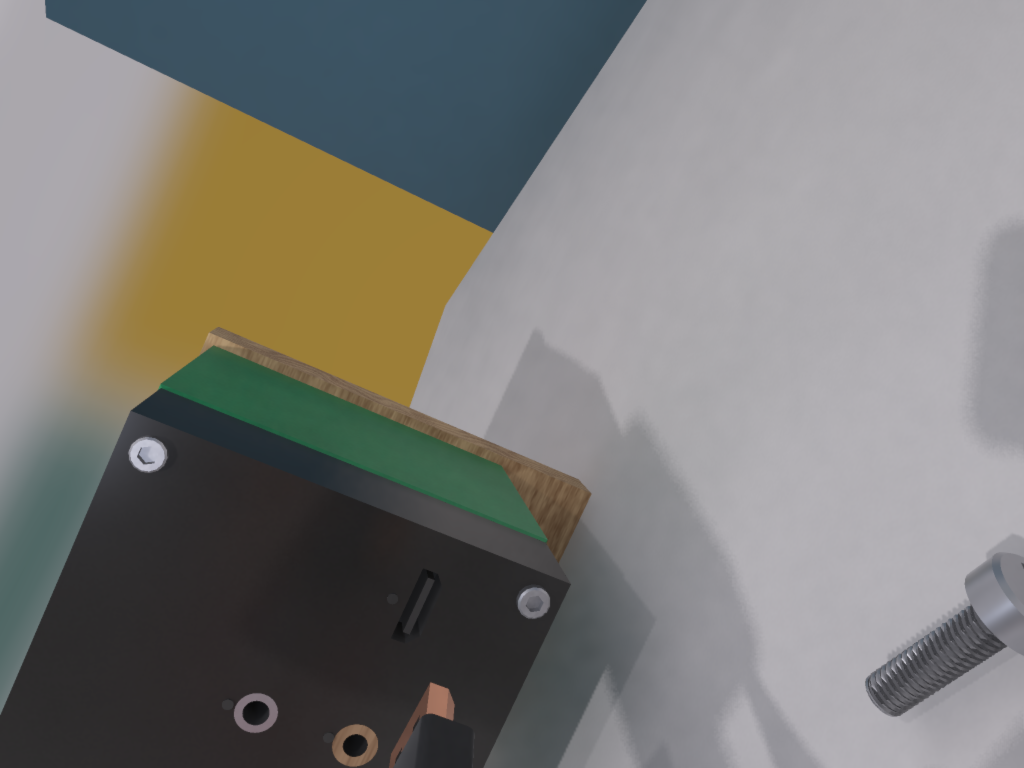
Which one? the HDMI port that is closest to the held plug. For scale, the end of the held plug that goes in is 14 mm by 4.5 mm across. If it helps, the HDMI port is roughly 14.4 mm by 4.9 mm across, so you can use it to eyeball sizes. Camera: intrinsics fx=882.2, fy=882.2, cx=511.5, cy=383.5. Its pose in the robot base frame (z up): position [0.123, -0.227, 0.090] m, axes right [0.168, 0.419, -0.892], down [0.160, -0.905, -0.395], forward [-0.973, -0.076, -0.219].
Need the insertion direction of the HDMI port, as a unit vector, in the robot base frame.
[-1.00, 0.00, 0.00]
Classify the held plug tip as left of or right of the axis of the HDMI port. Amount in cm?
left, 0.16 cm
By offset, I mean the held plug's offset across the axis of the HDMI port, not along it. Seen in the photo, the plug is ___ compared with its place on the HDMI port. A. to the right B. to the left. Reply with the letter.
B
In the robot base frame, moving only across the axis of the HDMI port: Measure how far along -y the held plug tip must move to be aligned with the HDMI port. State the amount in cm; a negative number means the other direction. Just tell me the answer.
-0.07
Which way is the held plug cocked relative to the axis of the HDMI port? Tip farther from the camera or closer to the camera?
closer
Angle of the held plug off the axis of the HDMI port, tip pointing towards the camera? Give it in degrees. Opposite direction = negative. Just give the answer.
12
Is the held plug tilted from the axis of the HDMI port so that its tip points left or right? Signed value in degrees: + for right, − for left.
11
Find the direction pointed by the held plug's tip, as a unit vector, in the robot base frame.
[-0.96, 0.27, -0.05]
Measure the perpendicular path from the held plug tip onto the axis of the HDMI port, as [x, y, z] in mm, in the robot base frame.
[0.0, 0.7, -1.5]
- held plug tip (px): (425, 722)
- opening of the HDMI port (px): (419, 607)
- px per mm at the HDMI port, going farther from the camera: 5.2
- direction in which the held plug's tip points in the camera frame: [0.00, -0.38, 0.92]
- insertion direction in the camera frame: [-0.17, -0.16, 0.97]
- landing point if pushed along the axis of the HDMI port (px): (410, 608)
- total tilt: 16 deg
